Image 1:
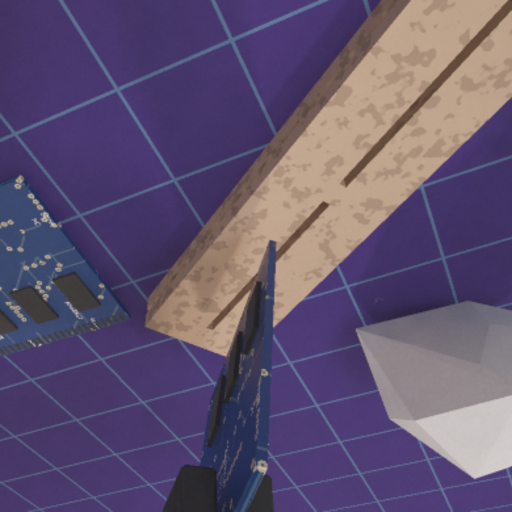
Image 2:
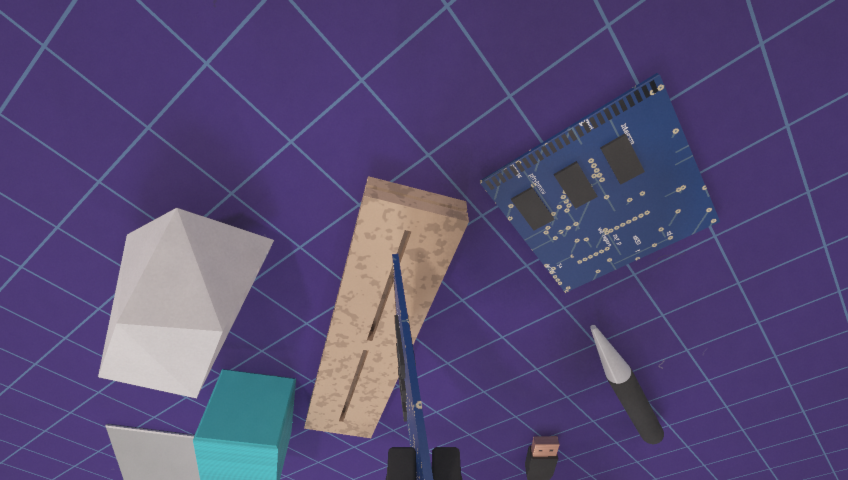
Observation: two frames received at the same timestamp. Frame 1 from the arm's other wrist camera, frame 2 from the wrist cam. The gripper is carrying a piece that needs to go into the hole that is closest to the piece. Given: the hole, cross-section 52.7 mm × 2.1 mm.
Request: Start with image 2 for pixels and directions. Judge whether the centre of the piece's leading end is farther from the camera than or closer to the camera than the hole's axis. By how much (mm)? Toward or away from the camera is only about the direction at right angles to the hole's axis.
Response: closer, 6.3 mm

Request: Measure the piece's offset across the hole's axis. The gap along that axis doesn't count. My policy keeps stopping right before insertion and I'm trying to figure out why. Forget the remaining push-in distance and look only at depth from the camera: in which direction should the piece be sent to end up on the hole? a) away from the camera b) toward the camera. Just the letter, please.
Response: a

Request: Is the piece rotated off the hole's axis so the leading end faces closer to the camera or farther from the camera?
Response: closer

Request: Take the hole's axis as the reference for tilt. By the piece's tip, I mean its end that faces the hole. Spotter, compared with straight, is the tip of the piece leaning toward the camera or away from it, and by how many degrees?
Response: Toward the camera, 8°

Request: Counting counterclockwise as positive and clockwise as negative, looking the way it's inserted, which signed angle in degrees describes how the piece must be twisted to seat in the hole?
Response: -17°

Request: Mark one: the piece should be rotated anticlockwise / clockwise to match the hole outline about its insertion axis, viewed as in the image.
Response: clockwise

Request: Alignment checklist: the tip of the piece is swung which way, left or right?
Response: left

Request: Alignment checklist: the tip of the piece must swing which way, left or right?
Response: right

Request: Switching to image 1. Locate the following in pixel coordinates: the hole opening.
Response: [262, 272]

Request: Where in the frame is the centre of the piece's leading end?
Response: [240, 327]

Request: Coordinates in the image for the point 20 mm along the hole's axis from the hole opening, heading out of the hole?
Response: [267, 336]

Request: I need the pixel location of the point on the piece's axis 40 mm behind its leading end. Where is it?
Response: [223, 476]

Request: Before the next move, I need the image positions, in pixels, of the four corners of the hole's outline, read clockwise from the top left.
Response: [322, 201], [329, 205], [213, 329], [206, 327]

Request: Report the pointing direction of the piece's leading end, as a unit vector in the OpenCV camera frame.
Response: [0.11, -0.47, 0.87]

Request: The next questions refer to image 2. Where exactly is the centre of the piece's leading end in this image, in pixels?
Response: [398, 311]

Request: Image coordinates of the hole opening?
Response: [386, 291]

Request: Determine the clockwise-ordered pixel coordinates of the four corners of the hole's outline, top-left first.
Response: [404, 230], [411, 232], [372, 340], [366, 339]

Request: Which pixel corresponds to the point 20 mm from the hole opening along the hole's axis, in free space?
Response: [382, 340]

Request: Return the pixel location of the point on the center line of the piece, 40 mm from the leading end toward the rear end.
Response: [417, 453]

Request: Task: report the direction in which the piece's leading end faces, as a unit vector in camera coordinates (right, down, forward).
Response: [-0.15, -0.73, 0.67]

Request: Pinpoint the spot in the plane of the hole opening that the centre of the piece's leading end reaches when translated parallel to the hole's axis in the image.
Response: [400, 278]

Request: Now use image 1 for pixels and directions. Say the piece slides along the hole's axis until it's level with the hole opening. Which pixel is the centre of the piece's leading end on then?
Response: [238, 284]

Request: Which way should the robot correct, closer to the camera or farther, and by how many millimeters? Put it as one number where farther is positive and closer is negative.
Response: -4.1 mm
